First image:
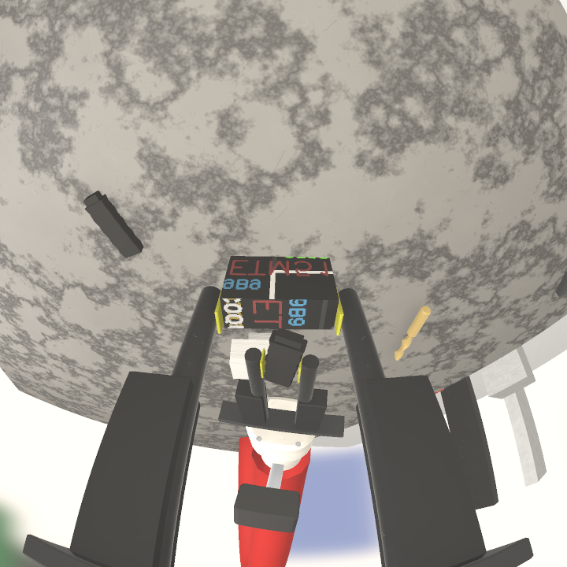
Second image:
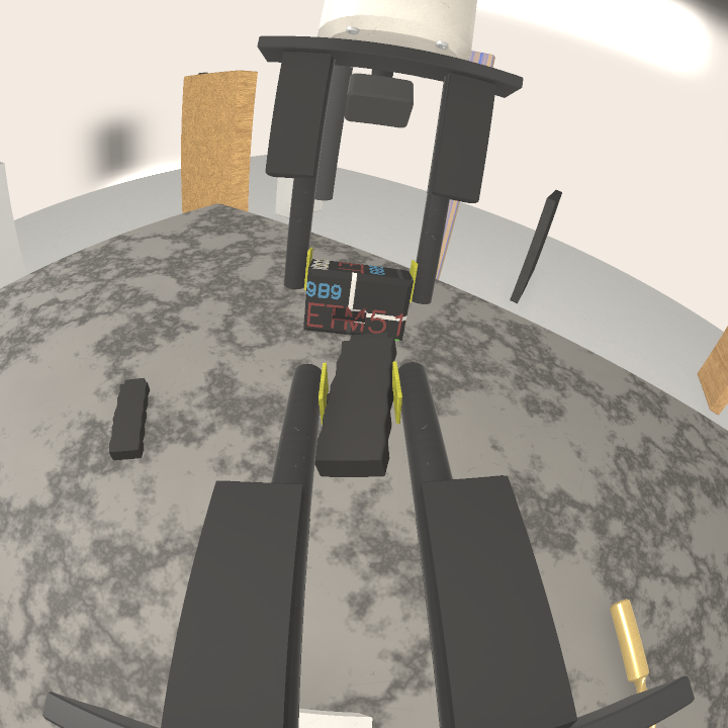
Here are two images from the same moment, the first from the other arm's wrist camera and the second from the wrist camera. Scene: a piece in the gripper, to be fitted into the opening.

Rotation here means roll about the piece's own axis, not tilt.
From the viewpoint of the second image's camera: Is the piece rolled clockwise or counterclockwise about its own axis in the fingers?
counterclockwise
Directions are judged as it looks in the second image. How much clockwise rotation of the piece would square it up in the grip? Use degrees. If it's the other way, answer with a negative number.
9.5
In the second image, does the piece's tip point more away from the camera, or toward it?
away
